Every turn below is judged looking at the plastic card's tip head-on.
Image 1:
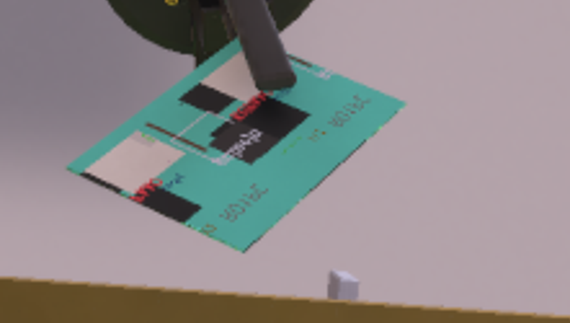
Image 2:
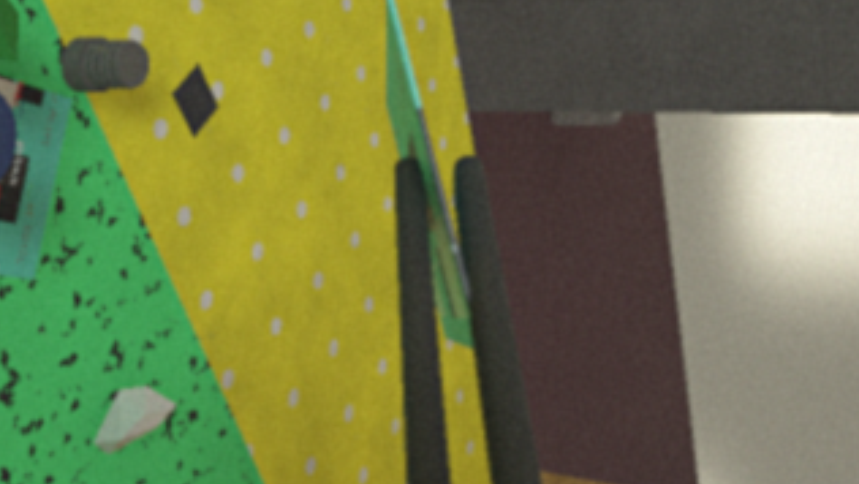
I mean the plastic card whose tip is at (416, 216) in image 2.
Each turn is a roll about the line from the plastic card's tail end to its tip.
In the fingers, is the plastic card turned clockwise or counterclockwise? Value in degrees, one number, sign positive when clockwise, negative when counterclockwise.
12

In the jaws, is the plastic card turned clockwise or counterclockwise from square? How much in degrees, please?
clockwise, 12°
